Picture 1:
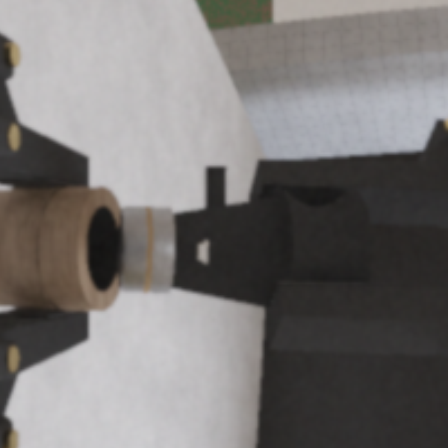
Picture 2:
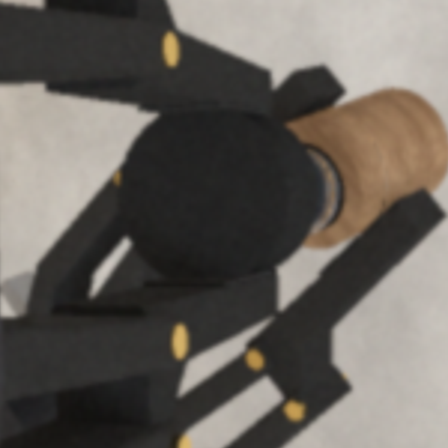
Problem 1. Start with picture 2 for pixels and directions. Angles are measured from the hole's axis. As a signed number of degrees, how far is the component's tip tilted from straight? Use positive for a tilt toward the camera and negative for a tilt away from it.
-25°
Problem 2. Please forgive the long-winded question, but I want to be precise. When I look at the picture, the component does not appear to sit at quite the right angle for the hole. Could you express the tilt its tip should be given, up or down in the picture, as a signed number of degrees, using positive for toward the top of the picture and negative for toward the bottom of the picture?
+6°
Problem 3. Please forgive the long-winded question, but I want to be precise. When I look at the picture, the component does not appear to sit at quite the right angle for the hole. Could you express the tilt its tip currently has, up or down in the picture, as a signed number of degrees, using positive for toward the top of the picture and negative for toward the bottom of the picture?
-6°
